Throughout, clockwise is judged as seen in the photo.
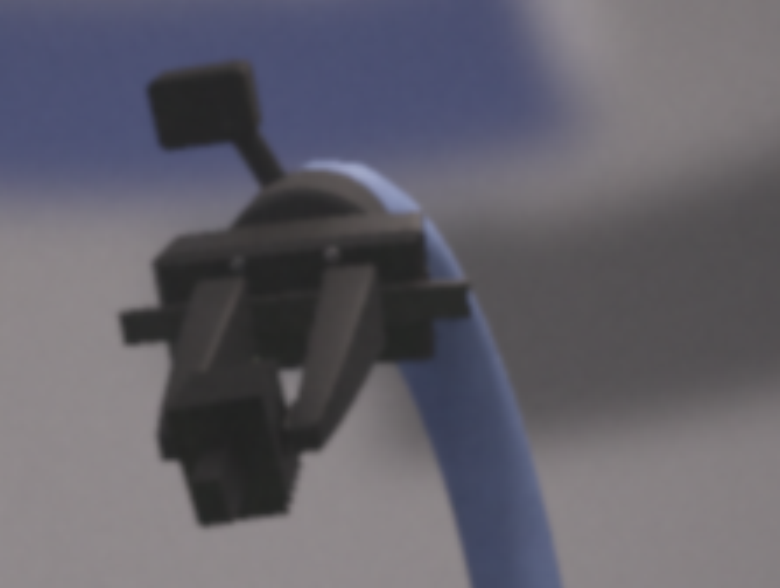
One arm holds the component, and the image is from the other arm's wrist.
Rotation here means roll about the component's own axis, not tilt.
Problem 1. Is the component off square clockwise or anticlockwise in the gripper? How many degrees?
6° anticlockwise
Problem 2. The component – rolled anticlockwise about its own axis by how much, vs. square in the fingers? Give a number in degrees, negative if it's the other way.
6
